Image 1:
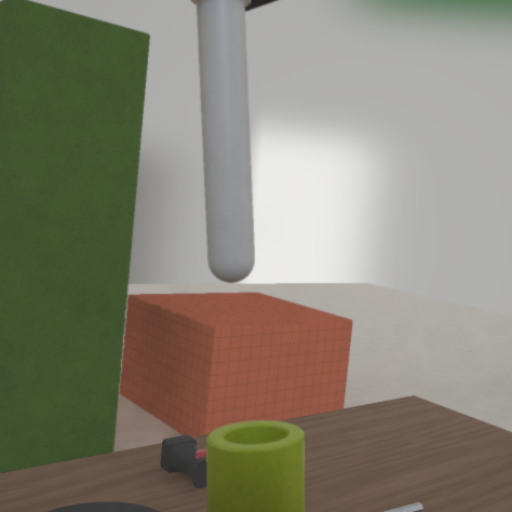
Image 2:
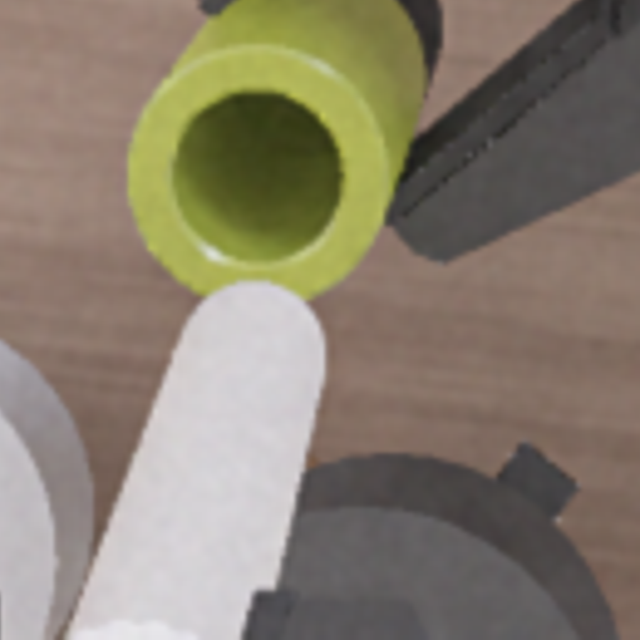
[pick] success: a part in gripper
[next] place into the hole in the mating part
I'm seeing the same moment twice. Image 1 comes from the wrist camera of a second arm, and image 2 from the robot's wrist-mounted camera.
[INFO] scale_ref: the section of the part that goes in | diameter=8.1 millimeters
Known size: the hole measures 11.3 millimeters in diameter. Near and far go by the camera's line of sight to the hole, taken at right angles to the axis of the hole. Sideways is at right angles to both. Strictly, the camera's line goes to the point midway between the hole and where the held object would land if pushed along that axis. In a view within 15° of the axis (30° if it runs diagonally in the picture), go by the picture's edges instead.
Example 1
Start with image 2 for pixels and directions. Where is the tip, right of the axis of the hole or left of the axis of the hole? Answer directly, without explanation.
right
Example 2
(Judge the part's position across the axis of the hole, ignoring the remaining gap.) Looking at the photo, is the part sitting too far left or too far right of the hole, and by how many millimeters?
Too far right, 4 mm
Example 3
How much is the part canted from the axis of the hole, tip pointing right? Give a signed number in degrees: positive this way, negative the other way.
-2
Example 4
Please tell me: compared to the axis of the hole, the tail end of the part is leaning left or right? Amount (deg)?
right, 2 degrees
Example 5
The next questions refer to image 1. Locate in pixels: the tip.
(232, 282)
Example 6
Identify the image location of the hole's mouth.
(256, 433)
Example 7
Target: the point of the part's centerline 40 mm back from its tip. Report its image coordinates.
(222, 50)
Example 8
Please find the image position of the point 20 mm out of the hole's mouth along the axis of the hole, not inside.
(255, 322)
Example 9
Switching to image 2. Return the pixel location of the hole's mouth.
(257, 178)
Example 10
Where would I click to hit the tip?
(259, 335)
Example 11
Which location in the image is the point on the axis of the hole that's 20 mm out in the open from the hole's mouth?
(207, 272)
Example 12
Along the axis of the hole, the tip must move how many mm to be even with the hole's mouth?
27 mm
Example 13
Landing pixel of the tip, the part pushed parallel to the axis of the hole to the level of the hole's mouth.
(319, 197)
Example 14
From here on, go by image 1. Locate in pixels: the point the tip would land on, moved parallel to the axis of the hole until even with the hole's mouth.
(233, 437)
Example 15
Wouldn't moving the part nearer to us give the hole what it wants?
No
